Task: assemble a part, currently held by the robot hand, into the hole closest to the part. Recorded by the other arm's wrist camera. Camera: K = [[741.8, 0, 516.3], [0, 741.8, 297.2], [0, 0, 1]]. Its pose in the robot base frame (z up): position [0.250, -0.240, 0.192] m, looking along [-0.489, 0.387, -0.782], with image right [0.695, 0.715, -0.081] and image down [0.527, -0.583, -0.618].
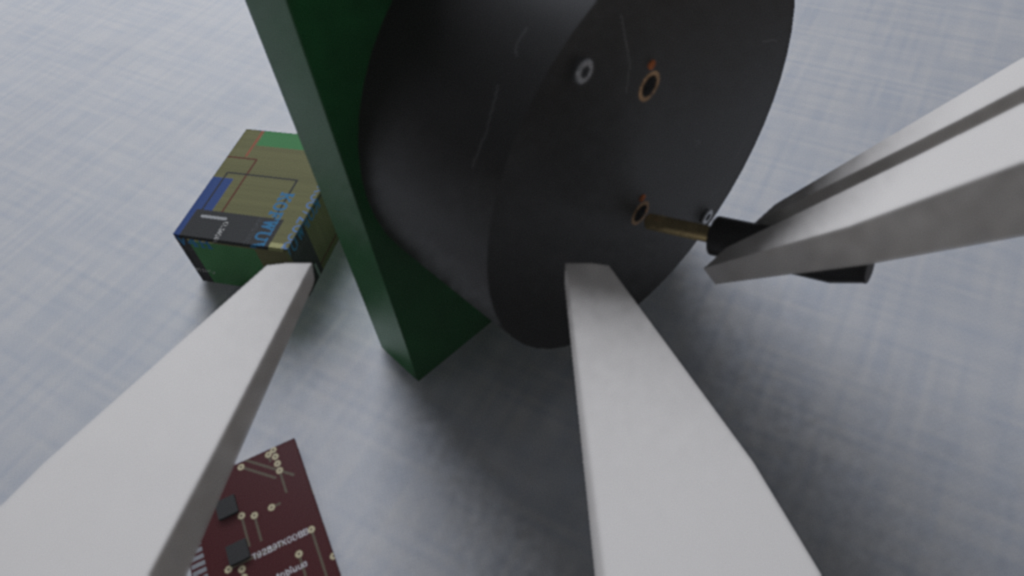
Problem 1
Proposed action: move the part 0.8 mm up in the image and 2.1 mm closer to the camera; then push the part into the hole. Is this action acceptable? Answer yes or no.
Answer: No. Swing the part's rear end 17° down in the image and 5° farther from the camera, pivoting on its tip. Then make that move, and slide it straight in.
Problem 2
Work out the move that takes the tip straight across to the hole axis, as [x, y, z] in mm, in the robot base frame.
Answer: [0.0, -0.7, 2.1]
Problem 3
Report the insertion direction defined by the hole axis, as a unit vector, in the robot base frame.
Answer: [-1.00, 0.00, 0.00]
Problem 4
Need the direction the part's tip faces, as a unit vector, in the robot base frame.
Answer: [-0.95, -0.17, -0.24]
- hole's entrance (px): (640, 213)
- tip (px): (646, 220)
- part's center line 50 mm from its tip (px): (861, 267)
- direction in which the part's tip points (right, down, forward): [-0.77, -0.25, 0.59]
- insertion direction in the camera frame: [-0.69, -0.53, 0.49]
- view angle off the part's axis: 62°
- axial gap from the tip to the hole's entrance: 1.6 mm
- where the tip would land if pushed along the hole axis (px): (641, 217)
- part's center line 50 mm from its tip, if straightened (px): (832, 334)
